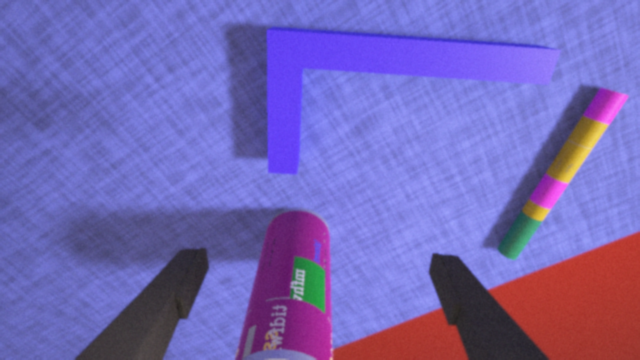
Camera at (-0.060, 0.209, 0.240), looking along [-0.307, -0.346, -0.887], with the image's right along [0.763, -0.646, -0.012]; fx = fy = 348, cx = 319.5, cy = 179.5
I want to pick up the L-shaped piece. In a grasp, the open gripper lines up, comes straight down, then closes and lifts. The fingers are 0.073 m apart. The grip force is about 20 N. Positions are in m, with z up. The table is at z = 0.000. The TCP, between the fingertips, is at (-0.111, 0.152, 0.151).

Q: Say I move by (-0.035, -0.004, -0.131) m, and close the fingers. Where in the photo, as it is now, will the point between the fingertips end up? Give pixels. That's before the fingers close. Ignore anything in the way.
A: (286, 162)

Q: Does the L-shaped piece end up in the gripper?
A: Yes

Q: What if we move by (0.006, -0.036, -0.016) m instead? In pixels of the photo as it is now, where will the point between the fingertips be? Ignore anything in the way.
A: (389, 278)

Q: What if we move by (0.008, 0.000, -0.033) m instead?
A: (335, 195)

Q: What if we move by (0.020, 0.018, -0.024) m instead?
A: (331, 156)

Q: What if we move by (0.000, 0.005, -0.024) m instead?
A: (312, 210)

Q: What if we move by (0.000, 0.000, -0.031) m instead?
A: (320, 209)

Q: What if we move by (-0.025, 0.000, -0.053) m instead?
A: (281, 212)

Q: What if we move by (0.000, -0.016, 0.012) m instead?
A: (351, 316)
